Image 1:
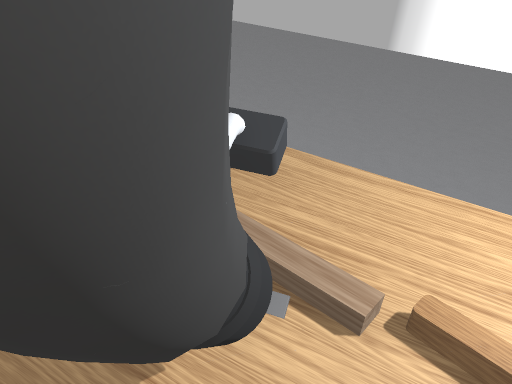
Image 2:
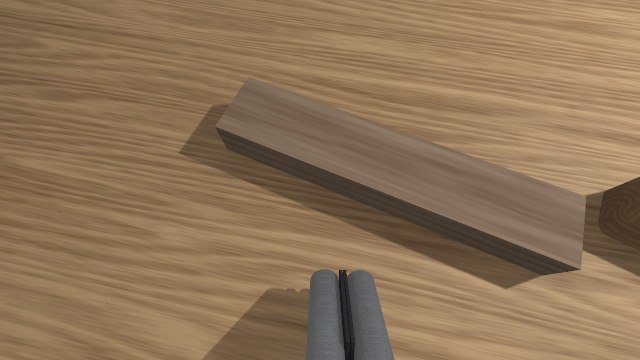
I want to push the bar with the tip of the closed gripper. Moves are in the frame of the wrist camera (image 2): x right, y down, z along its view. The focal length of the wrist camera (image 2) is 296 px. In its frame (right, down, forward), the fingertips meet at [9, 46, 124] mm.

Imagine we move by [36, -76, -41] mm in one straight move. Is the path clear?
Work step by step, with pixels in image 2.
Path of the gripper's tip: [341, 290] to [481, 75]
Height above the table: 14 mm to 82 mm
Nothing is in the way.
Answer: Yes.

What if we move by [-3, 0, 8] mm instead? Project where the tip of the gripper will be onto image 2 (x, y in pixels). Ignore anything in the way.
[332, 283]

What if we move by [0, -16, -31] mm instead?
[348, 274]

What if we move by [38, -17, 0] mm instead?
[431, 250]

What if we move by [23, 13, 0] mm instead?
[397, 322]
